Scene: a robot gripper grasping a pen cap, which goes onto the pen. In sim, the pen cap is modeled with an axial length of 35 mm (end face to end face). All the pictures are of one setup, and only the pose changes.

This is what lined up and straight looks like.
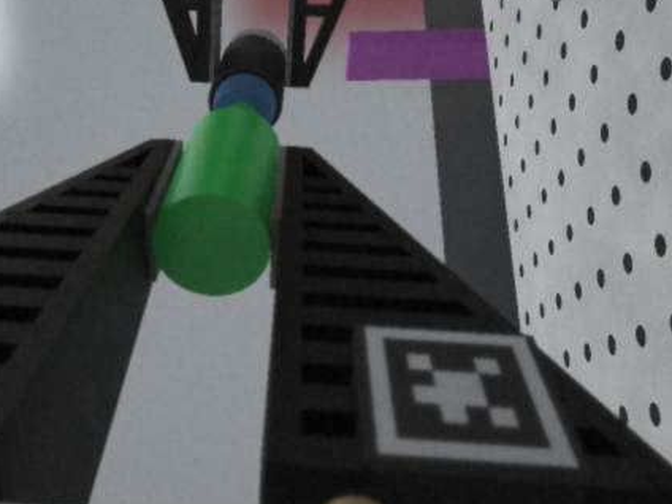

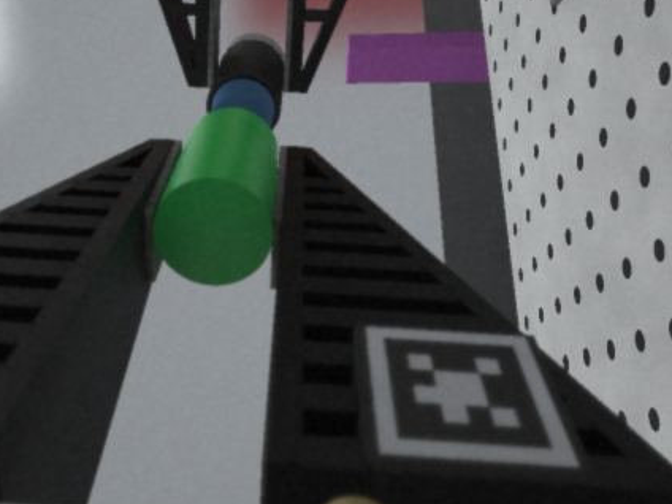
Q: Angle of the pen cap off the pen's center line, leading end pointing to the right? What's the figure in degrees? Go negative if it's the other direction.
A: 0
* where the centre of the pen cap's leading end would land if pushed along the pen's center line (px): (237, 131)
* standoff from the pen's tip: 10.1 mm

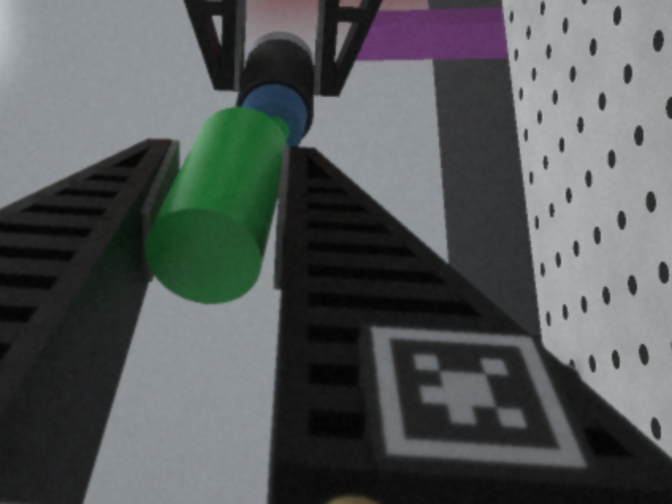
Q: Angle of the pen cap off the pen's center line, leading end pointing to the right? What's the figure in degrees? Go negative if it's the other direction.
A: 4
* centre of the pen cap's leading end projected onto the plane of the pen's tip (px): (243, 142)
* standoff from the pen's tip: 2.5 mm

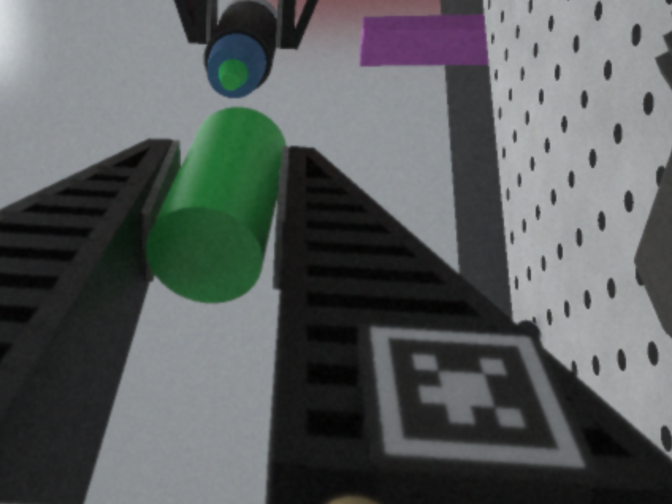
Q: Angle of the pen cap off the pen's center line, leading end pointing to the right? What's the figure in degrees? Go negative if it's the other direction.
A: 2
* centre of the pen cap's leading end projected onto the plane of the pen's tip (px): (254, 95)
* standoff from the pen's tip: 28.5 mm
